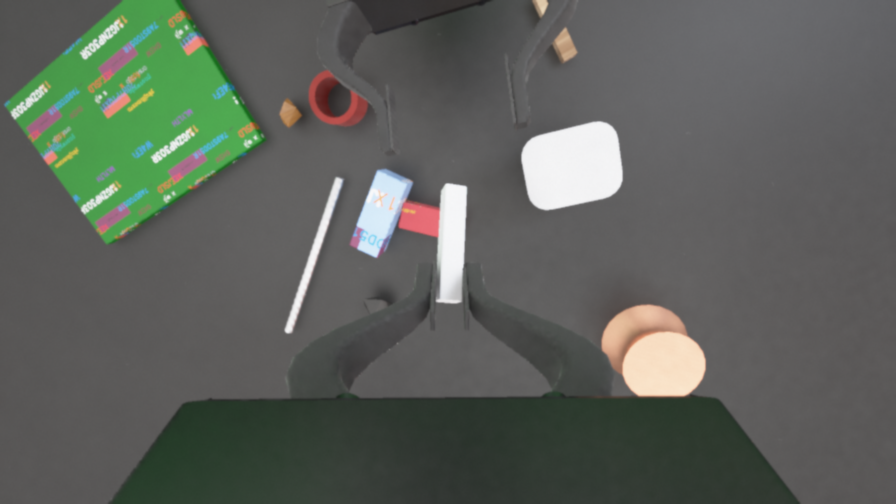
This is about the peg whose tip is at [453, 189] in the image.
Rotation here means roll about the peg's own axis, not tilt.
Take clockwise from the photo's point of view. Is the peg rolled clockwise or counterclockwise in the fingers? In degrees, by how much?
15° clockwise
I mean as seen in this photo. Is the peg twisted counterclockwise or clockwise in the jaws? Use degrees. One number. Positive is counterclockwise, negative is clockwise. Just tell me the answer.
-15
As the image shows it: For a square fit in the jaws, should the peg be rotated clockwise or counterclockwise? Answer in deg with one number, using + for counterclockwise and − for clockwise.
15
